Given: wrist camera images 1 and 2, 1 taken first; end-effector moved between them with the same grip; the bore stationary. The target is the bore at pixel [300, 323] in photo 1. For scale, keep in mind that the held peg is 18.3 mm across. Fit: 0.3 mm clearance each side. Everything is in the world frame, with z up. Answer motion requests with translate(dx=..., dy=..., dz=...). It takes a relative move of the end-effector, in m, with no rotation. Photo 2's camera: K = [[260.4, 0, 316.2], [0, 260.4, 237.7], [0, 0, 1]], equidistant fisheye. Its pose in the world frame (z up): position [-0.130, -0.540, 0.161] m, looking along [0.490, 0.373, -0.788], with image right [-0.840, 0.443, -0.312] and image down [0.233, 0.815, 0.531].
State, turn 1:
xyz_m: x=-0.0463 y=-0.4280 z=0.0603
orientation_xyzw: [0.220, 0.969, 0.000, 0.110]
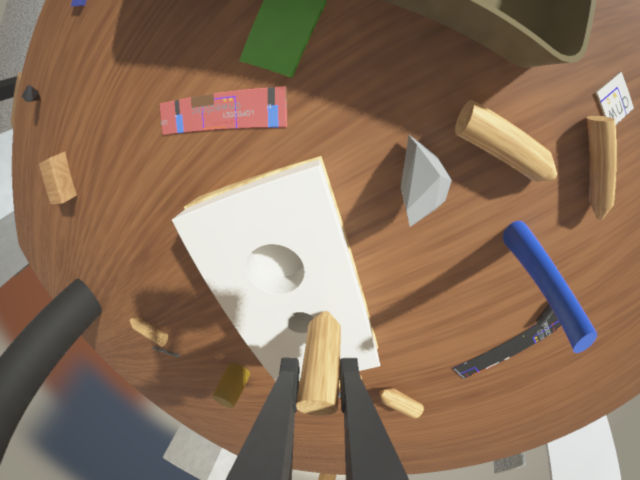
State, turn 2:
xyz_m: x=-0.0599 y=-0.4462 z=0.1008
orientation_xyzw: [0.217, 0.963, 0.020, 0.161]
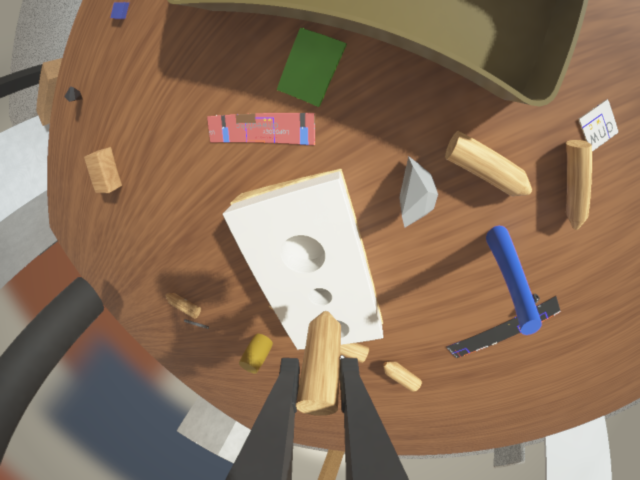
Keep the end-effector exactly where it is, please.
translate(dx=0.0000, dy=0.0000, dz=0.0000)
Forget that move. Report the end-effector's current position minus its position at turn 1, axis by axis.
x=-0.0136 y=-0.0182 z=0.0405
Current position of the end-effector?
x=-0.0599 y=-0.4462 z=0.1008
